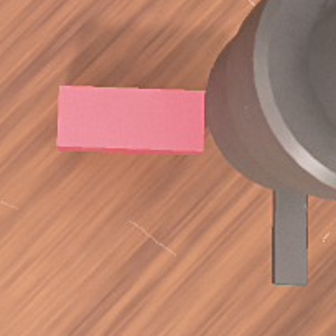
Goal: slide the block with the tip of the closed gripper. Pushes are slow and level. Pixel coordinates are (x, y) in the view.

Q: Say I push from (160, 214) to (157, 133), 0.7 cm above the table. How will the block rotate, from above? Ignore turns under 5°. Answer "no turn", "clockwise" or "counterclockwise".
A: counterclockwise

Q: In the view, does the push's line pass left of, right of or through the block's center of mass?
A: Right of it

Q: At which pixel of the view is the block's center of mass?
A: (128, 121)

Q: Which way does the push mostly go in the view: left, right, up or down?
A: up
